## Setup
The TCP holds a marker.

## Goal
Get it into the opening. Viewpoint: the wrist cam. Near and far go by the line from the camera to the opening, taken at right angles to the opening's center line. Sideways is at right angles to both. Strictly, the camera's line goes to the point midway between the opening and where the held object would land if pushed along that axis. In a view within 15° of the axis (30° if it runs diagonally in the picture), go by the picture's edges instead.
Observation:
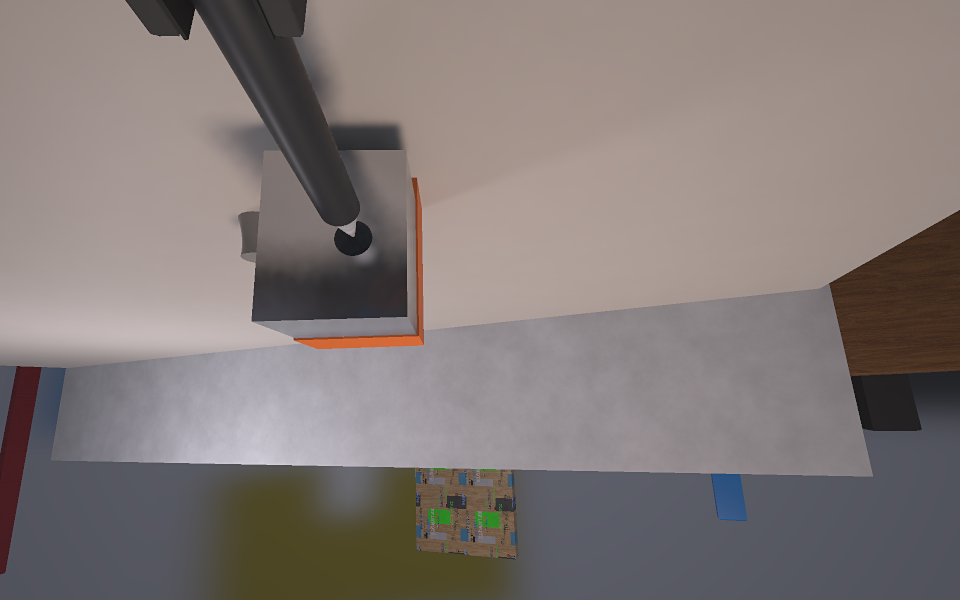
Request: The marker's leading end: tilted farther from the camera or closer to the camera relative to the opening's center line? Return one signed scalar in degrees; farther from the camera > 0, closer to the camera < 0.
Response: -5

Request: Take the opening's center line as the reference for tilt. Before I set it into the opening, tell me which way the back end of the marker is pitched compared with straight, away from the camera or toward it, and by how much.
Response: Away from the camera by 5°

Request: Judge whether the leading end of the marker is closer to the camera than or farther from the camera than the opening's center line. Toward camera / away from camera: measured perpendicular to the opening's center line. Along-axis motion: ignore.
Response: Farther

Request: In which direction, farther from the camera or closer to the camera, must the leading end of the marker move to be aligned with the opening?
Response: Closer
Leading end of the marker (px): (353, 235)
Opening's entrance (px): (353, 238)
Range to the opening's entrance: 19.7 cm
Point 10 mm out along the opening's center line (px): (347, 229)
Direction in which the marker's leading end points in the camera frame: [-0.05, 0.31, 0.95]
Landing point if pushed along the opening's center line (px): (353, 235)
